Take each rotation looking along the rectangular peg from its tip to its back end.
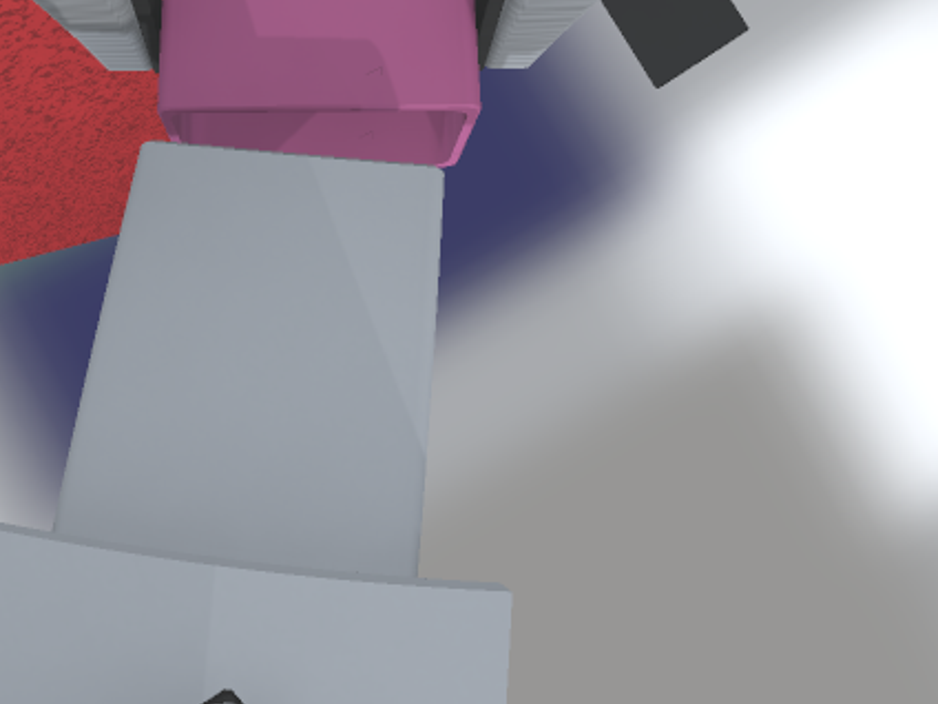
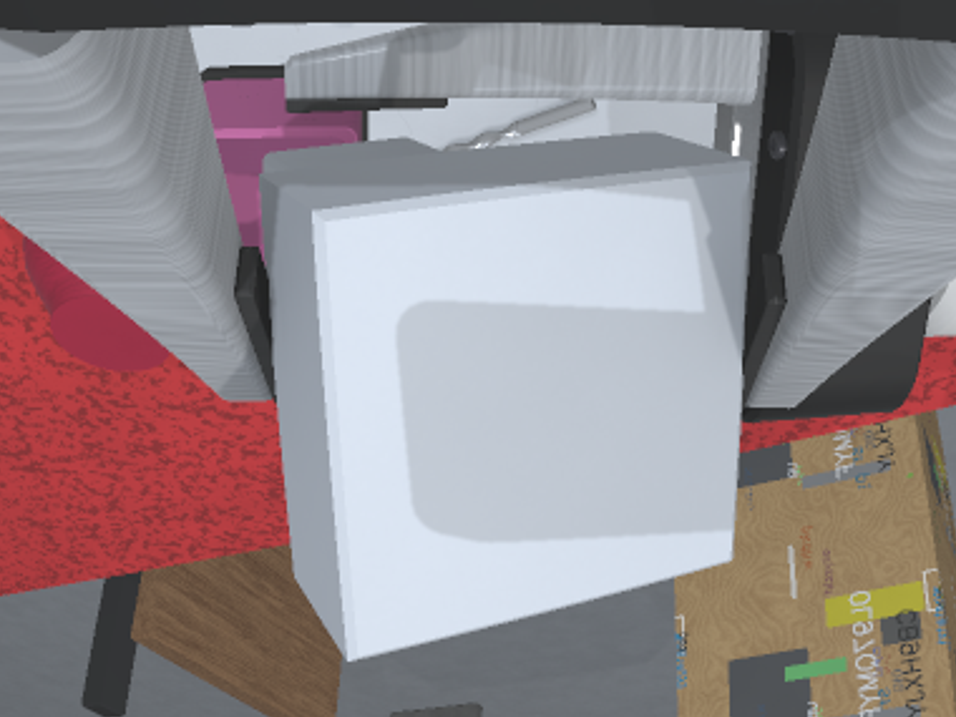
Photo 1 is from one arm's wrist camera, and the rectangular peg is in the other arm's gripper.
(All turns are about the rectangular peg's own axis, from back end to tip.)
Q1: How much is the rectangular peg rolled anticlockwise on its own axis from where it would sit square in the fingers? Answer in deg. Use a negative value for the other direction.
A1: -2.0
